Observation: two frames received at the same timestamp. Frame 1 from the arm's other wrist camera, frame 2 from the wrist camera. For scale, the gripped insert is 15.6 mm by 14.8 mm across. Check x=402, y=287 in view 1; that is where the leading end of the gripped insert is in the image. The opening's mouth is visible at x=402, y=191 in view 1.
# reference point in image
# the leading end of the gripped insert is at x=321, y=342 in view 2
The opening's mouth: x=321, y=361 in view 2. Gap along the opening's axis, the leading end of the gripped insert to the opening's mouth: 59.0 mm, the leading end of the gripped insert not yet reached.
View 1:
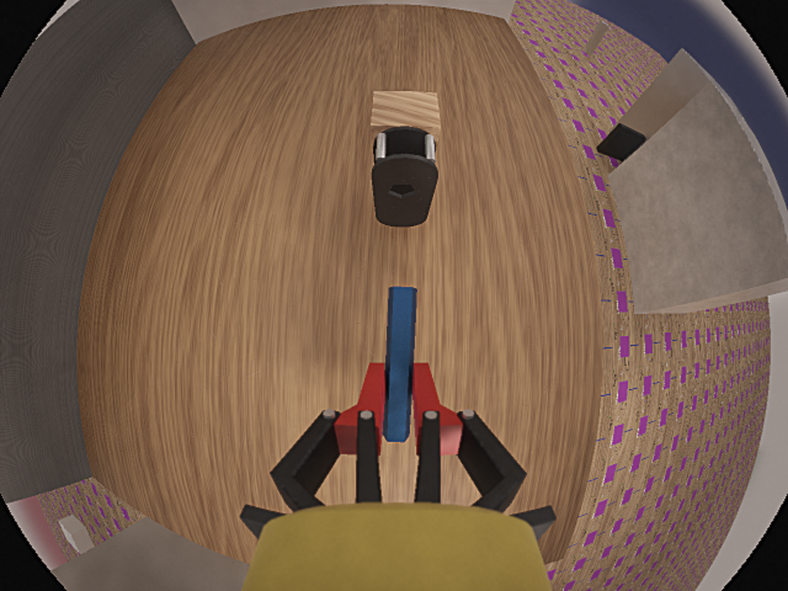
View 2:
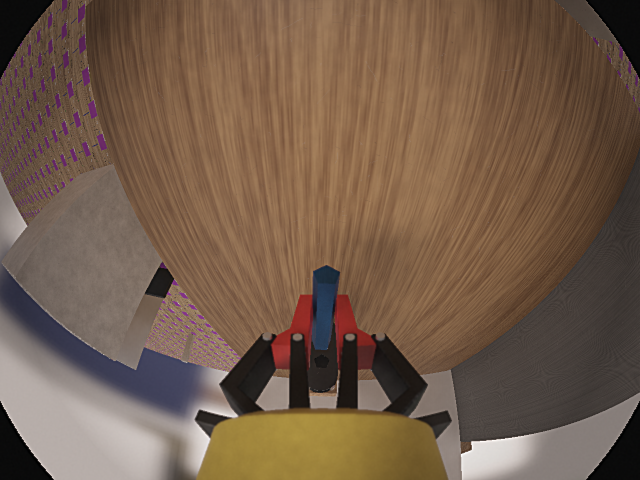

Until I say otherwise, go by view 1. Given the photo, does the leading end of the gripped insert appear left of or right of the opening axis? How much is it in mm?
1 mm right
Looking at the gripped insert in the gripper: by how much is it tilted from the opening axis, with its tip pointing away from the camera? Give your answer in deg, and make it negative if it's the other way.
-6
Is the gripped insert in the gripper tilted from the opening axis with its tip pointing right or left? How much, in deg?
2° right
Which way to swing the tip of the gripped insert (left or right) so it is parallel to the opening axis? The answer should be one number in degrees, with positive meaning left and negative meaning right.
2
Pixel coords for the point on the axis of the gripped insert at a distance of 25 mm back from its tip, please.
x=400, y=334
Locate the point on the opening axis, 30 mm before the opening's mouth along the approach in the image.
x=401, y=236
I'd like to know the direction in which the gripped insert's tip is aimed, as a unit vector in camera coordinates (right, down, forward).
[0.04, -1.00, 0.06]
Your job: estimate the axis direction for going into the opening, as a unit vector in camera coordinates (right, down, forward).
[0.01, -0.99, 0.17]
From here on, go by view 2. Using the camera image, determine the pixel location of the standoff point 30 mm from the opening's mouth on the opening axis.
x=321, y=353
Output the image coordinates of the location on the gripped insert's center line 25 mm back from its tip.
x=322, y=328
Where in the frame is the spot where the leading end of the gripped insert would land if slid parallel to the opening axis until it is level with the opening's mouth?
x=321, y=360
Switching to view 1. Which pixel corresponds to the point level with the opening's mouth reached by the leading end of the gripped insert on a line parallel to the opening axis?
x=403, y=191
